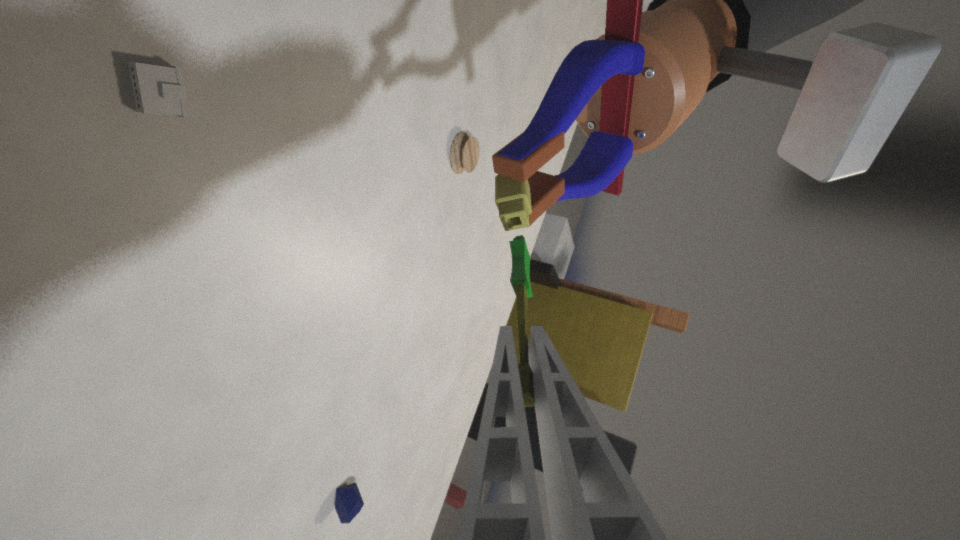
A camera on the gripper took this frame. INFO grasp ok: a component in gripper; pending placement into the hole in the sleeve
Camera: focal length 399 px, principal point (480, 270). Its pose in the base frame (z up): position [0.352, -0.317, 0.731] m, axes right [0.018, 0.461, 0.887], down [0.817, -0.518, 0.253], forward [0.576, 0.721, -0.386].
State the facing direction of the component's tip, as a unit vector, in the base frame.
[-0.32, 0.86, -0.41]
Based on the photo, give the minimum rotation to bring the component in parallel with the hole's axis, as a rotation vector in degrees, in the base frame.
[-1, 1, 2]
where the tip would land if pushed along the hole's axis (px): (518, 222)
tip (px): (519, 237)
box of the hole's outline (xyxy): [506, 216, 522, 226]
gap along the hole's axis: 8 mm
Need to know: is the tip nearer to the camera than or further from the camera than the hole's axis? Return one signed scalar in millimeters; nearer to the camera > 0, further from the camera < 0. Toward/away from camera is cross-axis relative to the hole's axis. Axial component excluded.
-1
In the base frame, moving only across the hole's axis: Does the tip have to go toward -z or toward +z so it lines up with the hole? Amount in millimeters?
-z, 2 mm
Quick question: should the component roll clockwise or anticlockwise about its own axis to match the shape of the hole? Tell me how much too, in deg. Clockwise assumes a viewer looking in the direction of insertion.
Can't tell exactly from this view: somewhere between 10.0 degrees clockwise and 23.0 degrees anticlockwise. I'd look again from closer, or from another side.
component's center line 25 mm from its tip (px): (521, 287)
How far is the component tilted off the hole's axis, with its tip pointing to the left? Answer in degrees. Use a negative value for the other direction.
-0.9
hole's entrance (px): (514, 221)
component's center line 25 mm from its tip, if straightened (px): (522, 288)
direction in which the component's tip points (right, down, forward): [0.03, -0.81, 0.59]
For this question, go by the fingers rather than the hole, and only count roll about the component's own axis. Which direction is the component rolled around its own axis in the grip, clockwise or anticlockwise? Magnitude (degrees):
Hard to tell from this view: probably between 5.0 degrees anticlockwise and 38.0 degrees anticlockwise. A closer look or another angle would help.
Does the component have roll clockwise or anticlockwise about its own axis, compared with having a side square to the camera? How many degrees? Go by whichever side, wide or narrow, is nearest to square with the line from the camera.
Can't tell exactly from this view: somewhere between 4.0 degrees anticlockwise and 37.0 degrees anticlockwise. A closer look or another angle would help.
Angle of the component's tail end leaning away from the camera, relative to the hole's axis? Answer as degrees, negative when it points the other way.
-2.3
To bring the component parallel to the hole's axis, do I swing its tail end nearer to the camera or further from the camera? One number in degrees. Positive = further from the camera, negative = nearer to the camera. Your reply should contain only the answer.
2.3
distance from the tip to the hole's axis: 2 mm
